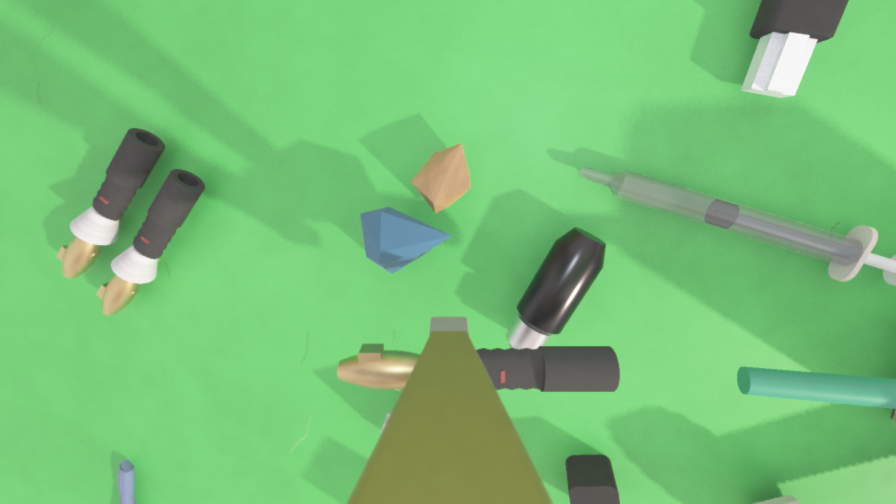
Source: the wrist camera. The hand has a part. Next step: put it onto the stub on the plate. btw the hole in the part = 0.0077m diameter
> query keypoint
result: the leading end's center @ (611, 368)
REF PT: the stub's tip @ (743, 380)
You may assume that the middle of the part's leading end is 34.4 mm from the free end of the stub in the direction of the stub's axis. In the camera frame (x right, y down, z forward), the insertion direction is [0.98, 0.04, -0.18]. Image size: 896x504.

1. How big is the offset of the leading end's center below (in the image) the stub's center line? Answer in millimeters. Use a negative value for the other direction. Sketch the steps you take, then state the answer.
Leading end at (611, 368), stub at (743, 380)
Gap along the axis ≈ 34.4 mm
Pushed straight on, it lands at (743, 380)
Its miss has a component of 0.1 px toward the top of the picture
Scale that way ≈ 3.8 px/mm
Offset = 0.1 / 3.8 = 0.0 mm
Final answer: 0.0
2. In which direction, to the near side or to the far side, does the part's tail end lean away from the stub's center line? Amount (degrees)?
near side, 10°
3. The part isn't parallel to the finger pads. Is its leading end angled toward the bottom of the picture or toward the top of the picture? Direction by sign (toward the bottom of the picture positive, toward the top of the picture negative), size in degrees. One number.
0
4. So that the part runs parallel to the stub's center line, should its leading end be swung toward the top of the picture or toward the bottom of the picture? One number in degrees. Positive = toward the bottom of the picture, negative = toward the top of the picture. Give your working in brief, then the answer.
Leading end at (611, 368)
50 mm back along its center line: (438, 369)
If it were straight, that would be at (442, 353)
The difference has a component of 15.3 px toward the bottom of the picture
At about 3.44 px/mm, that's 15.3 / 3.44 = 4.4 mm
Its tail end leans asin(4.4 / 50) = 5° that way, so its leading end points toward the top of the picture
Final answer: 5
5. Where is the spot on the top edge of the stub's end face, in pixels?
(742, 366)
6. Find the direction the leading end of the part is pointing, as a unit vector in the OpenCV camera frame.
[1.00, 0.00, 0.00]
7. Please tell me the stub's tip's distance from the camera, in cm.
14.6 cm
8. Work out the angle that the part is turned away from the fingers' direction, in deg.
90°
